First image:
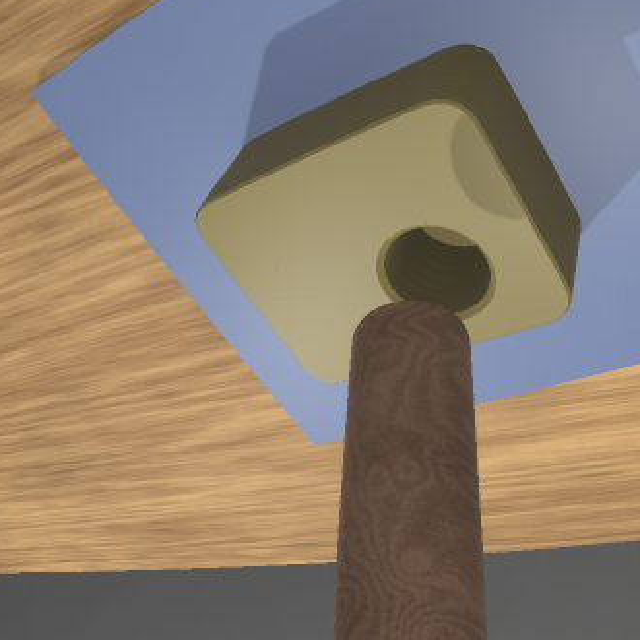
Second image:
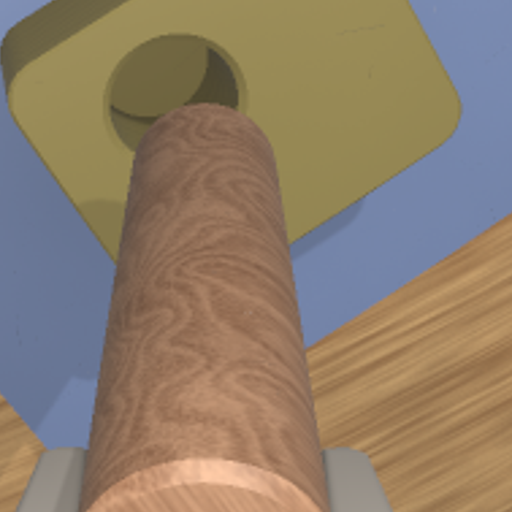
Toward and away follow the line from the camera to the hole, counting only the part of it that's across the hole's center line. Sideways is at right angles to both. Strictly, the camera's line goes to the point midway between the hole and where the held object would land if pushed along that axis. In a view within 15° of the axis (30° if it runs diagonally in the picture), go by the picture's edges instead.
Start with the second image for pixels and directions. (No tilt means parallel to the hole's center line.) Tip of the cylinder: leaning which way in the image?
Right
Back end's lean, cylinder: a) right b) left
b
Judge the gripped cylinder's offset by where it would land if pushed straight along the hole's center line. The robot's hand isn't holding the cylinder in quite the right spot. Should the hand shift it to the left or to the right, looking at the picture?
It should shift it to the right.
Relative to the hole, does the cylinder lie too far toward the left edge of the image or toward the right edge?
It lies too far toward the left edge.
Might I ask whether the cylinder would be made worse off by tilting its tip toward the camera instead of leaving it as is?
No
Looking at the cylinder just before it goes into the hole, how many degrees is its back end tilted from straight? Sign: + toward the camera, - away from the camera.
+7°
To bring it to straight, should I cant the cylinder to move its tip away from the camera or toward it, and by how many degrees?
Tip toward the camera, 7°
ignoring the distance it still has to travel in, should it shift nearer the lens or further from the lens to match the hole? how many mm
nearer the lens, 2.5 mm
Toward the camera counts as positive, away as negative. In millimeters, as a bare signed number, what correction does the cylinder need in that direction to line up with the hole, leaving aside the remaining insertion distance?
2.5
